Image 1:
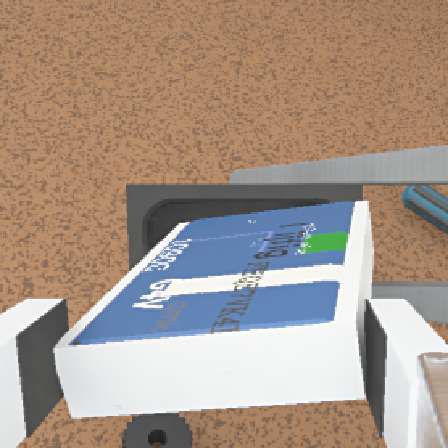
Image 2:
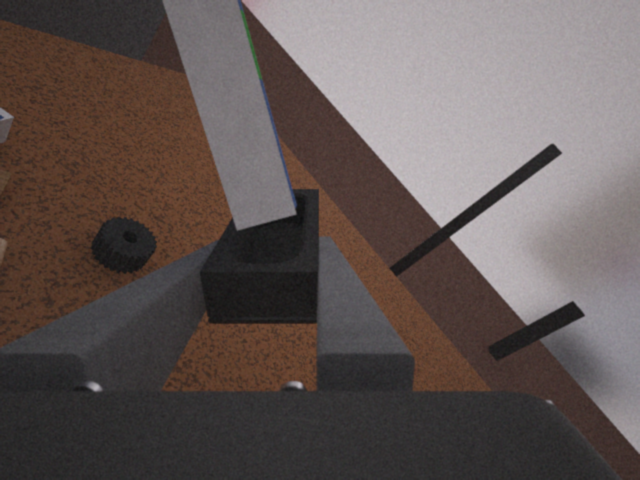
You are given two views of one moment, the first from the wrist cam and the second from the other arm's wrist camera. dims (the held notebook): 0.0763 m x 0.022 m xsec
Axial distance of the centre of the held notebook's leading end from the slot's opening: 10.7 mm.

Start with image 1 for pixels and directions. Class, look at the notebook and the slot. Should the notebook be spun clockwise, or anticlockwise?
clockwise
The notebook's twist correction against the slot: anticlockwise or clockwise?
The twist correction is clockwise.
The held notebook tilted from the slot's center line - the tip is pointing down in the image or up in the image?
up
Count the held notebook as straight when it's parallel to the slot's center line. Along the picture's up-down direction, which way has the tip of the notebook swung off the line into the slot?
Upward
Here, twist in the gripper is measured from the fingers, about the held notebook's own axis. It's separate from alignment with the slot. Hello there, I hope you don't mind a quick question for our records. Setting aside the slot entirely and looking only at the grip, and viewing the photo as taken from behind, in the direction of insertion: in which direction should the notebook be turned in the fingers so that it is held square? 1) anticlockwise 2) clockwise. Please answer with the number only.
2
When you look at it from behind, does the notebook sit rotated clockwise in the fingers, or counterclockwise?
counterclockwise
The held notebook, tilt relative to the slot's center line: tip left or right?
right
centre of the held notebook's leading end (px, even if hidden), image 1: [274, 236]
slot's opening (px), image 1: [245, 235]
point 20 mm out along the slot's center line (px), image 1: [245, 237]
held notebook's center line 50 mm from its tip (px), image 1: [251, 279]
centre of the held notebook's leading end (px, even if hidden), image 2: [269, 206]
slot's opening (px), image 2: [274, 219]
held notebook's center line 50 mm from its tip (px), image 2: [234, 85]
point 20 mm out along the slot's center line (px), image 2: [272, 178]
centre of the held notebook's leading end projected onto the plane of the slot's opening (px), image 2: [271, 229]
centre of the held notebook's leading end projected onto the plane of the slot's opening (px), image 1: [273, 236]
